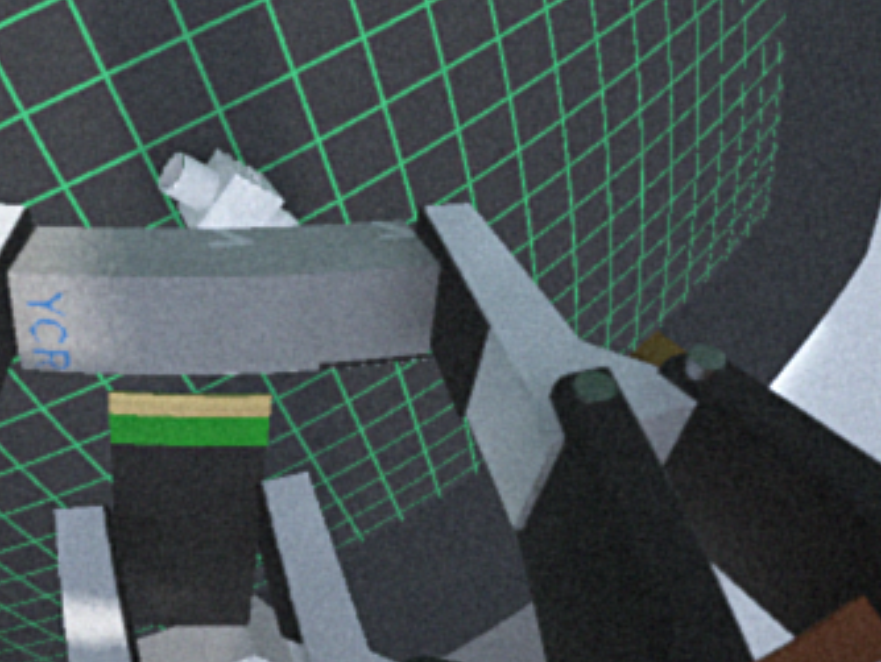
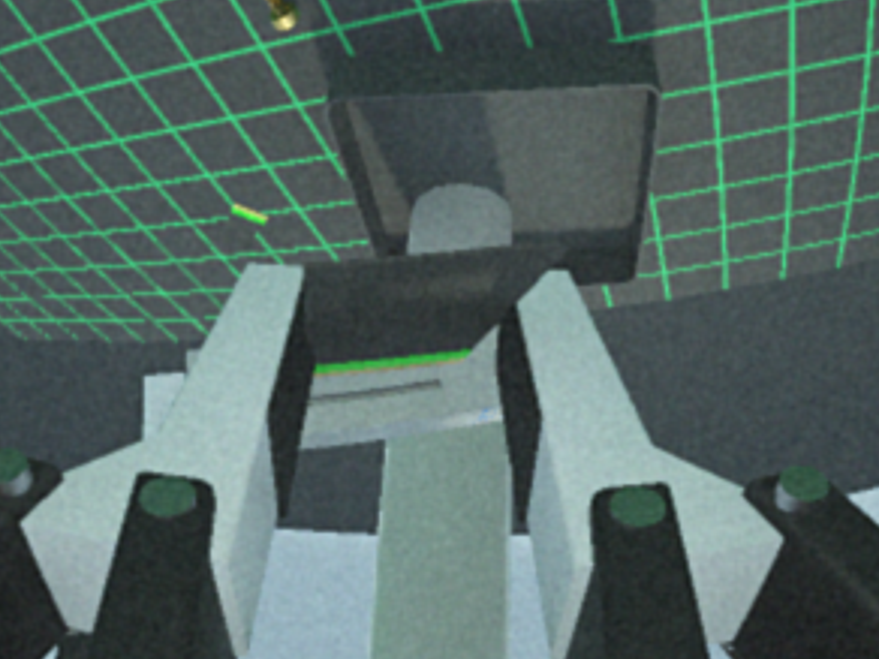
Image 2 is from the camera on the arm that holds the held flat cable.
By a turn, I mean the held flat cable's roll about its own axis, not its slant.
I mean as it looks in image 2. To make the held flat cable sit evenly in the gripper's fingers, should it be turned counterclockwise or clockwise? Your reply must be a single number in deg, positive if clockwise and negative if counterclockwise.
8.7
